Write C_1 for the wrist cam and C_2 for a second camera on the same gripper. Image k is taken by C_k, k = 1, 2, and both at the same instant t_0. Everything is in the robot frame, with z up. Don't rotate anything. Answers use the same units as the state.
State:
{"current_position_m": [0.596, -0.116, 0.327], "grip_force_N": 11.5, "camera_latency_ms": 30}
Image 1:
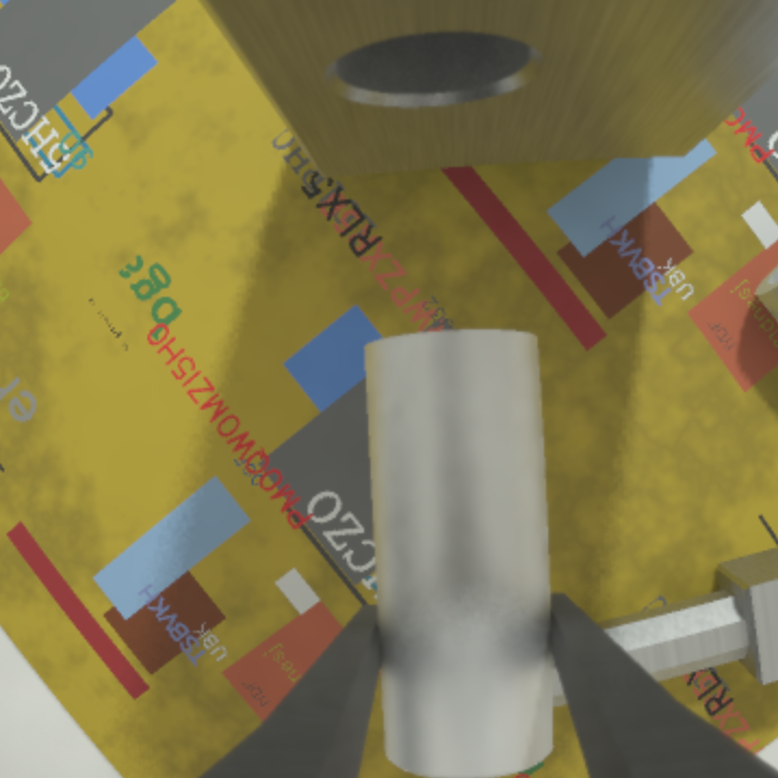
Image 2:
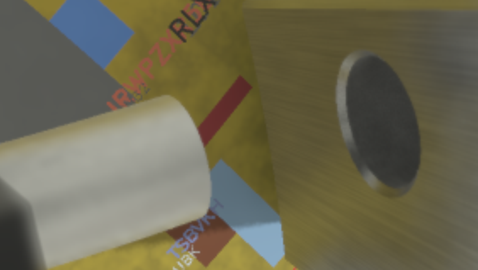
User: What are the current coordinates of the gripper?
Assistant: [0.596, -0.116, 0.327]

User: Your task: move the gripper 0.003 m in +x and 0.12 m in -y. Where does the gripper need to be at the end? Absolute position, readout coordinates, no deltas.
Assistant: [0.599, -0.236, 0.327]
